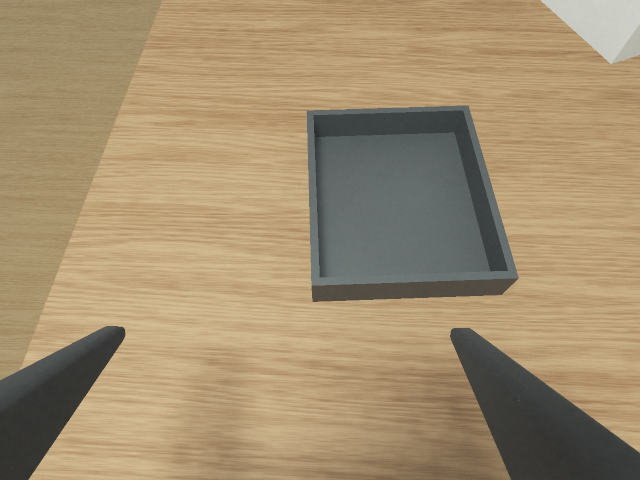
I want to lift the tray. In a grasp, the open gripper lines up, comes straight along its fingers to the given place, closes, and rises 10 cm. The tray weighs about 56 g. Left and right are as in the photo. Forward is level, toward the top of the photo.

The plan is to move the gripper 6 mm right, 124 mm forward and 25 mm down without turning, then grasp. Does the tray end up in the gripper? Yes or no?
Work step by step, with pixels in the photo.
Open fingertips: (221, 87) and (409, 87)
Their height above the table: 64 mm
Way in: clear.
Between the pads: nothing. They close 59 mm to the side of it.
Answer: No

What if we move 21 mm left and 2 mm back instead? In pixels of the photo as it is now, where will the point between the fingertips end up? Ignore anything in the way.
(210, 340)

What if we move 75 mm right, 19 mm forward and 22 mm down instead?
(516, 296)

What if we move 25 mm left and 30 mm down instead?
(218, 358)
